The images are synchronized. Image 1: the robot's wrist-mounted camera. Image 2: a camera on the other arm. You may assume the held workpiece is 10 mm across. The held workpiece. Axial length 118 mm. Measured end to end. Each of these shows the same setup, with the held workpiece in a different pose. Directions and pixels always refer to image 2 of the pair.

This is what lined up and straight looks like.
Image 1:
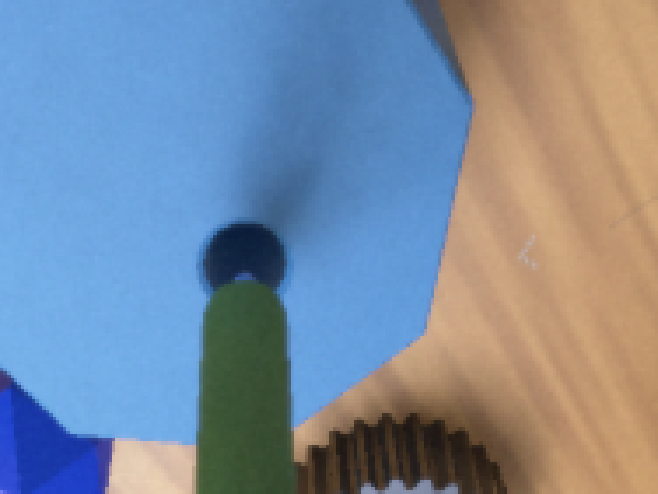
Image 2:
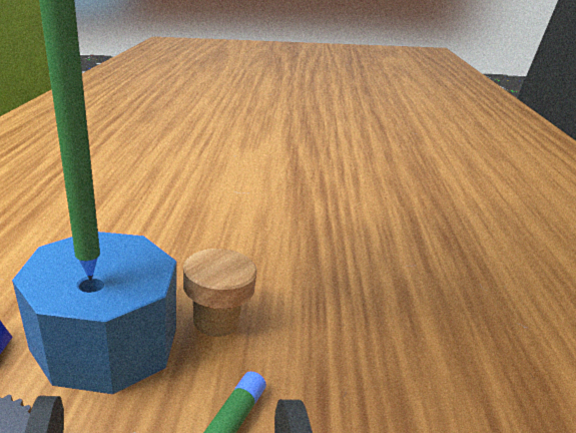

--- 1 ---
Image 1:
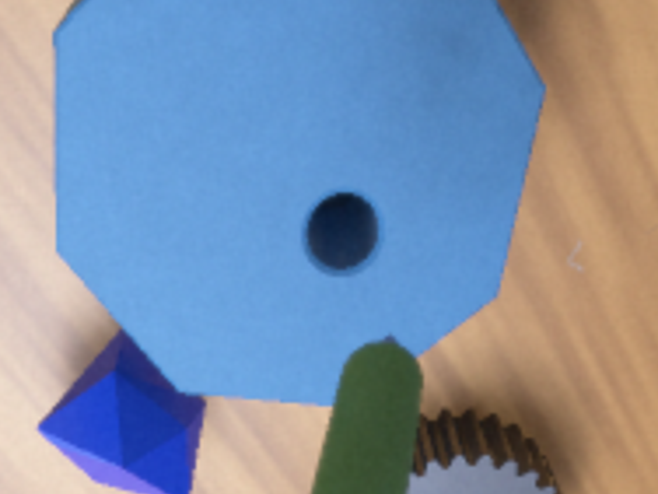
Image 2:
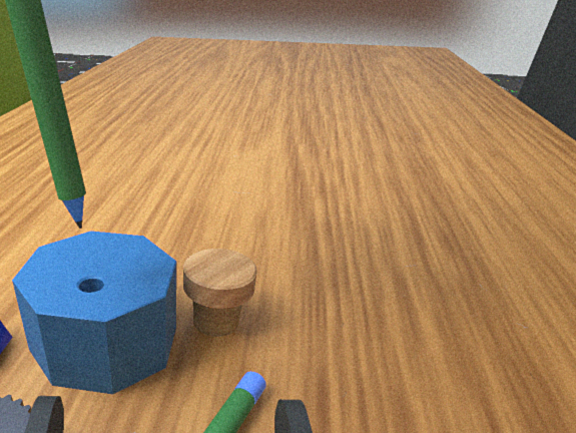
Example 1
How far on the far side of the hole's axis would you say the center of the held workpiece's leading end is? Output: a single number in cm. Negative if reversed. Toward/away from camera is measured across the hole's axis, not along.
-0.6
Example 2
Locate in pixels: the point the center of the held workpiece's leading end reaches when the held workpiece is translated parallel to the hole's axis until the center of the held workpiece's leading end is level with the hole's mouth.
(88, 292)
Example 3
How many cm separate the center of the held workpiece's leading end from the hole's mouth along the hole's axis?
2.9 cm

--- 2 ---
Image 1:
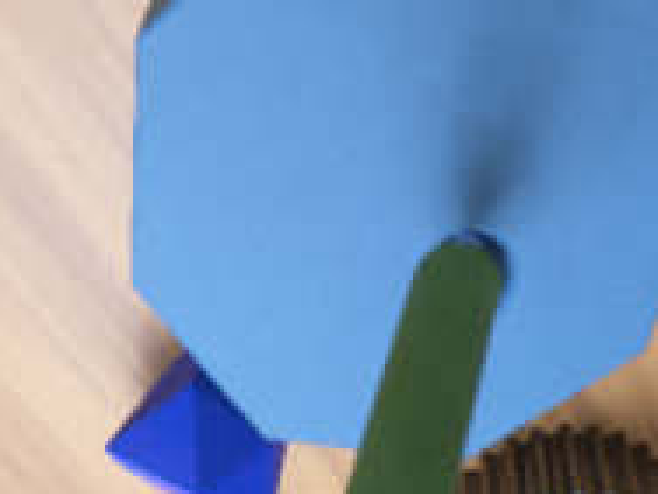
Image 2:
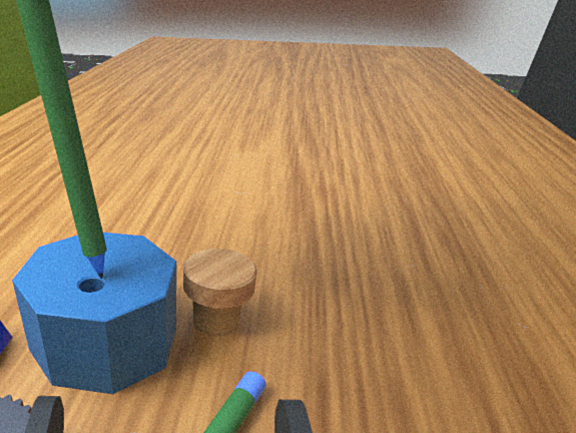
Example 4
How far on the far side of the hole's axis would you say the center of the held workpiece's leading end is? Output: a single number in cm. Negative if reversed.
+0.3
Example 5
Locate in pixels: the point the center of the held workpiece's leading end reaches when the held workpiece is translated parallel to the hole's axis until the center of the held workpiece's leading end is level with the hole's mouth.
(101, 278)
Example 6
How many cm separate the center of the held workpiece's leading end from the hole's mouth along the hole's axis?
0.0 cm

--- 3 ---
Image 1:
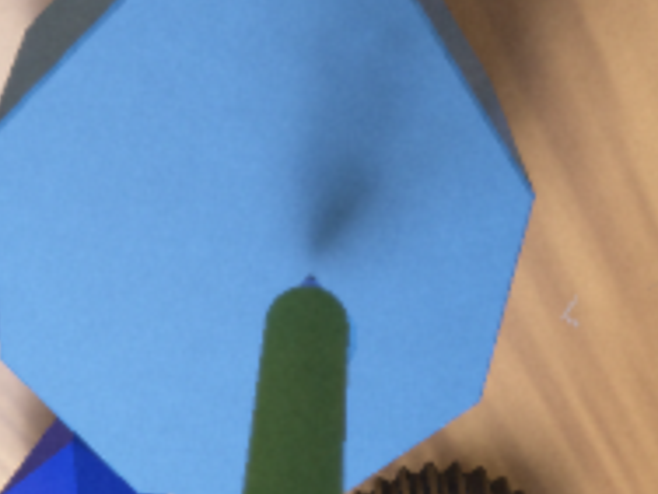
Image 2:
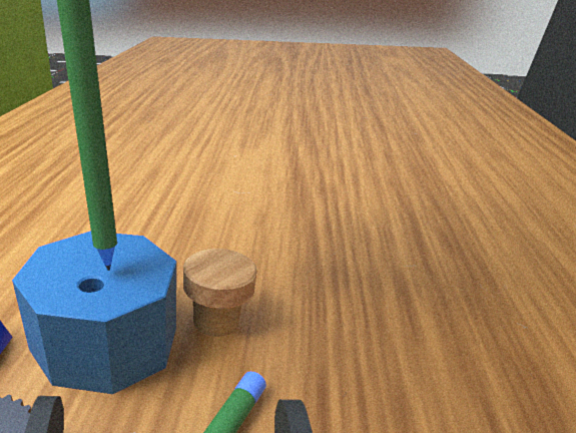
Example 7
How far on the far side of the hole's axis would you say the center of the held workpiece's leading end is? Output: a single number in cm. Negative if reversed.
+0.5
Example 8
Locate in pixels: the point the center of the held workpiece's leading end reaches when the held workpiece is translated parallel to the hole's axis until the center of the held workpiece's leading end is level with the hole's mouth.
(109, 275)
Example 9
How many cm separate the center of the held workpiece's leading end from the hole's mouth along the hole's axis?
0.2 cm

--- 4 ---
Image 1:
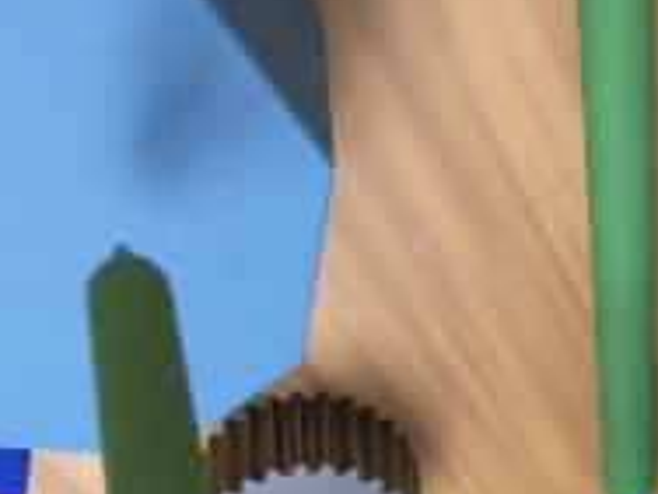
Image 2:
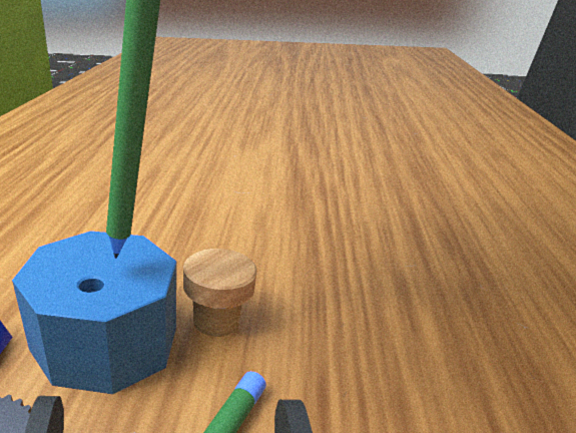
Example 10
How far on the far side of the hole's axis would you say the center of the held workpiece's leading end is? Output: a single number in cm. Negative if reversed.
+0.6
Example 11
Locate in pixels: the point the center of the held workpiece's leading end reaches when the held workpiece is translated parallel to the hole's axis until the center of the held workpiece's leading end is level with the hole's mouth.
(117, 273)
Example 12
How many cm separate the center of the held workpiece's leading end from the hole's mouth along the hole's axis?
0.8 cm
